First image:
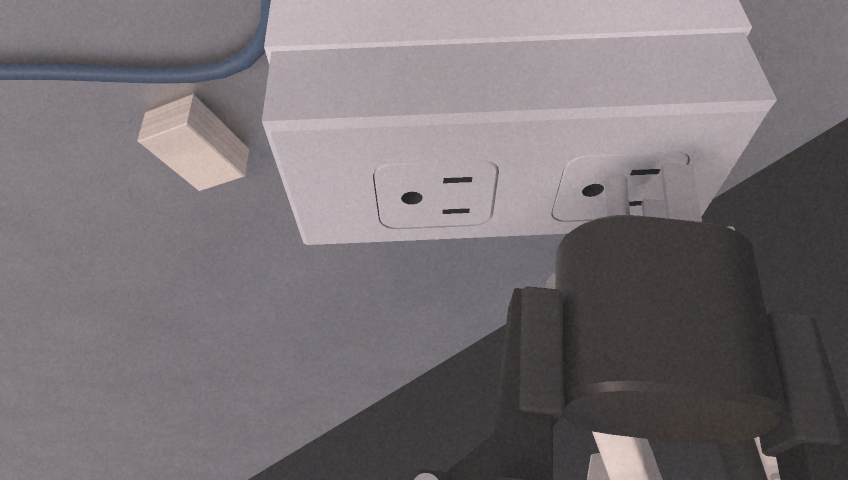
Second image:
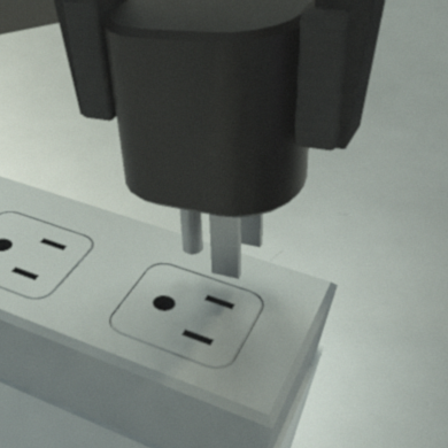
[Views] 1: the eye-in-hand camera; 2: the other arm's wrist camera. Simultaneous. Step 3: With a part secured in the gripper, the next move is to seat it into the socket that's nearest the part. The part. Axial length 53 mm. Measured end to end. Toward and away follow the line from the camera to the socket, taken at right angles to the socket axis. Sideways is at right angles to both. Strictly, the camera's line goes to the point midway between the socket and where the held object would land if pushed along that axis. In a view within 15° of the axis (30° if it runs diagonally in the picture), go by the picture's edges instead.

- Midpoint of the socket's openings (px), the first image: (616, 189)
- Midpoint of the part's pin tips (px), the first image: (642, 181)
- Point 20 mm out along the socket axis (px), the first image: (635, 259)
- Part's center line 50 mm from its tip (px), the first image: (664, 403)
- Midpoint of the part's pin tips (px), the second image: (216, 255)
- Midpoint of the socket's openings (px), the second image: (187, 311)
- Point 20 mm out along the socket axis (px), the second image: (195, 240)
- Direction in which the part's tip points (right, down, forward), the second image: [0.12, 0.75, 0.65]
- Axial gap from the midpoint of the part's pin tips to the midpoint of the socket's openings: 7.5 mm
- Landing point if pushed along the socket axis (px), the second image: (213, 280)
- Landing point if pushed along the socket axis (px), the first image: (634, 155)
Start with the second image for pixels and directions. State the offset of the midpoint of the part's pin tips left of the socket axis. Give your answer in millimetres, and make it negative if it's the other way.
-4.8
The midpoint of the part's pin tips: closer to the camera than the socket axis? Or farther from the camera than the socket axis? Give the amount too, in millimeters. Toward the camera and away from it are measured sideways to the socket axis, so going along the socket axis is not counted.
Farther, 11.8 mm
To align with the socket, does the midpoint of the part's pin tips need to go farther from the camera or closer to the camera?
Closer
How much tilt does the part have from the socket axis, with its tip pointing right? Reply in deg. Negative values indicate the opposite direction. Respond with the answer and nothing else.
8
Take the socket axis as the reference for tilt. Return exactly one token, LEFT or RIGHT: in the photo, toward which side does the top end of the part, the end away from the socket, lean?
LEFT
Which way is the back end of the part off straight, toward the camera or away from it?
Away from the camera, by 3°.
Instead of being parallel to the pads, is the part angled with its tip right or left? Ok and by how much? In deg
Right, 1 degree
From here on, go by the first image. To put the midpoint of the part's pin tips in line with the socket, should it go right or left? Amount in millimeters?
Left, 5.9 mm
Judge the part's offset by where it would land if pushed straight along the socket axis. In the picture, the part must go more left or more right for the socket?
More left
